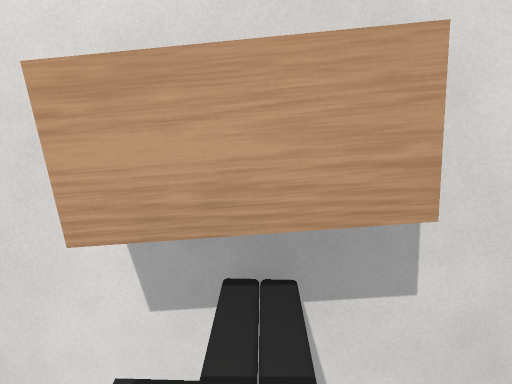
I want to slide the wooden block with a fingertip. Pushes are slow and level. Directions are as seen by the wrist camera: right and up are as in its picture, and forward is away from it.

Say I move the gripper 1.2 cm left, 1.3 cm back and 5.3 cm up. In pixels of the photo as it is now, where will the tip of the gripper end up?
(208, 110)

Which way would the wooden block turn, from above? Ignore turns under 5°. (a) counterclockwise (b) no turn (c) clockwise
c

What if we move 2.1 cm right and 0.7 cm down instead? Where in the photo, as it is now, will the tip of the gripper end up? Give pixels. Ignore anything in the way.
(333, 340)

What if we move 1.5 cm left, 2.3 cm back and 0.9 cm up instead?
(185, 313)

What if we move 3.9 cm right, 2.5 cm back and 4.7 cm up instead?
(459, 124)
